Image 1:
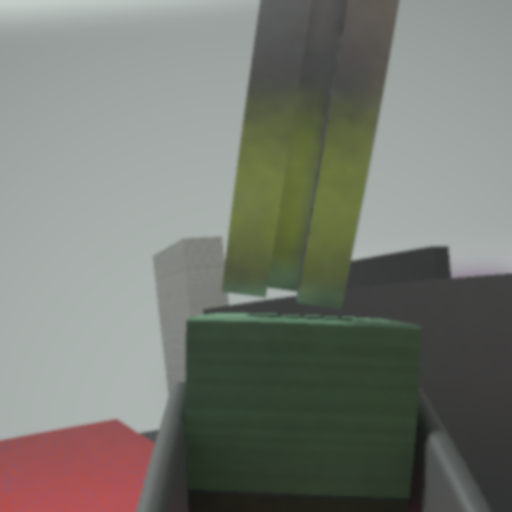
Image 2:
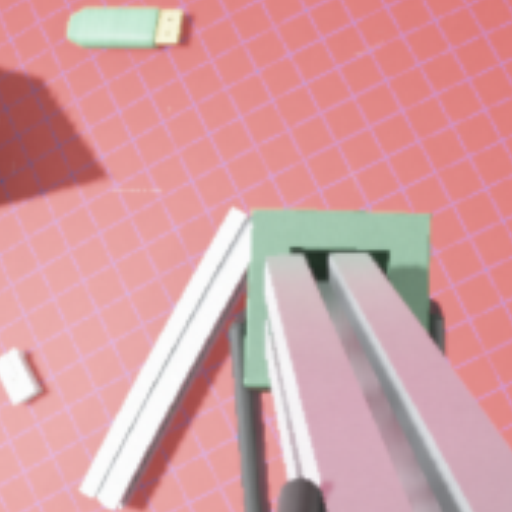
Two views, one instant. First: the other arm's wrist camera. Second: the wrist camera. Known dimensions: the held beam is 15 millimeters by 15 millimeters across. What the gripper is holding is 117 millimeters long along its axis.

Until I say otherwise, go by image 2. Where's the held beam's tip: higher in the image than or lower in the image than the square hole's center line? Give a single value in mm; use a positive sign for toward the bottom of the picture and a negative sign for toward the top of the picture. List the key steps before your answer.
Tip at (316, 303), square hole at (338, 298)
Gap along the axis ≈ 4.7 mm
Pushed straight in, it lands at (317, 307)
Its miss has a component of 9.3 px toward the bottom of the picture
Scale that way ≈ 6.5 px/mm
Offset = 9.3 / 6.5 = 1.4 mm
Answer: 1.4

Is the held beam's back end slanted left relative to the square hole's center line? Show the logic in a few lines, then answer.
Tip at (316, 303)
50 mm back along its center line: (356, 405)
If it were straight, that would be at (297, 245)
The difference has a component of 58.9 px right
At about 9.56 px/mm, that's 58.9 / 9.56 = 6.2 mm
Its back end leans asin(6.2 / 50) = 7° that way, so its tip points left
Answer: no

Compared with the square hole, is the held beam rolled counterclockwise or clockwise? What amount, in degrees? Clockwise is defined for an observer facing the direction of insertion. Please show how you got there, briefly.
Across its tip, its midline runs from (265, 305) to (366, 302)
Matched to the square hole, that would run from (265, 302) to (366, 305)
So it's rolled about 3° counterclockwise
Answer: counterclockwise, 3 degrees

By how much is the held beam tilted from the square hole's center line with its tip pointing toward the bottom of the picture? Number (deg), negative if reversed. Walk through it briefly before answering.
Tip at (316, 303)
50 mm back along its center line: (356, 405)
If it were straight, that would be at (297, 245)
The difference has a component of 157.1 px toward the bottom of the picture
At about 9.44 px/mm, that's 157.1 / 9.44 = 16.6 mm
Its back end leans asin(16.6 / 50) = 19° that way, so its tip points toward the top of the picture
Answer: -19

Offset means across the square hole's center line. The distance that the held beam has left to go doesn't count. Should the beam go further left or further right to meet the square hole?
right

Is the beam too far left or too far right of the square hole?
left
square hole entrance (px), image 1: (303, 317)
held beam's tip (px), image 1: (281, 282)
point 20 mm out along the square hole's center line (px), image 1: (306, 175)
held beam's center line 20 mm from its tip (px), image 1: (305, 136)
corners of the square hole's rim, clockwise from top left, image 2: (289, 247), (390, 250), (387, 350), (285, 346)
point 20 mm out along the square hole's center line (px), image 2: (335, 279)
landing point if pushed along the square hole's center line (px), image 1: (280, 316)
